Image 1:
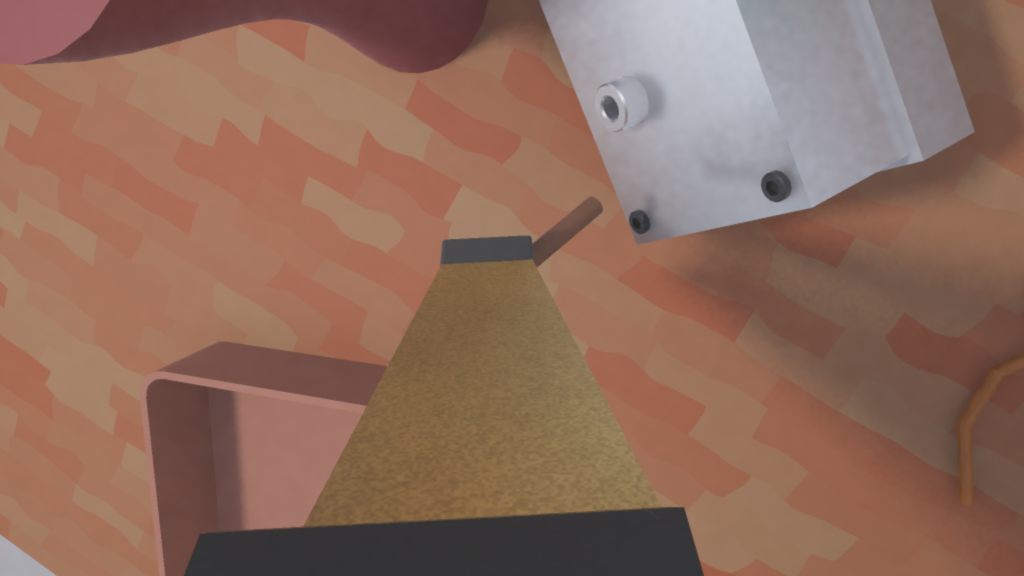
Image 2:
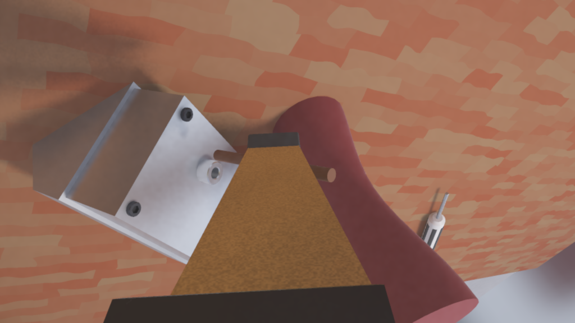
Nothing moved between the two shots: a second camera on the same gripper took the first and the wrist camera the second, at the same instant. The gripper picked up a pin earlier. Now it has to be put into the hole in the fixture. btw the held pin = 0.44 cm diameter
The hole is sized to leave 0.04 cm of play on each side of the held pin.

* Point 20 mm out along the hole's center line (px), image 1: (535, 138)
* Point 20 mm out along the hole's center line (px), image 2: (252, 182)
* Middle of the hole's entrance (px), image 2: (215, 173)
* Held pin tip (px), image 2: (217, 155)
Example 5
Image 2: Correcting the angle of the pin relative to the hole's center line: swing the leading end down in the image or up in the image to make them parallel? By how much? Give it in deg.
Up, 1°
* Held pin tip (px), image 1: (595, 205)
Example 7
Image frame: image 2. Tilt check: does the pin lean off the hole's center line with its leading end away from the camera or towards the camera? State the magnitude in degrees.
Away, 13°
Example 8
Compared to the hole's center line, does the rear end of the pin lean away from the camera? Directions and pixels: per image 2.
No
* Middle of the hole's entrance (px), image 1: (609, 108)
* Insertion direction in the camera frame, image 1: [0.81, -0.40, 0.42]
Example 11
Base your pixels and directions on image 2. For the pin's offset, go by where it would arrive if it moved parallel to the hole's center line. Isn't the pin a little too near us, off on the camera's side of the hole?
Yes
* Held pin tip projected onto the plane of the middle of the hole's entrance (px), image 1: (635, 186)
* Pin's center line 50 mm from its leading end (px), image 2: (314, 172)
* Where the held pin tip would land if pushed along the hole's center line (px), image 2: (196, 150)
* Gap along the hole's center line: 11.5 mm
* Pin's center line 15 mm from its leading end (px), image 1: (548, 244)
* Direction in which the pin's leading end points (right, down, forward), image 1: [0.69, -0.59, 0.43]
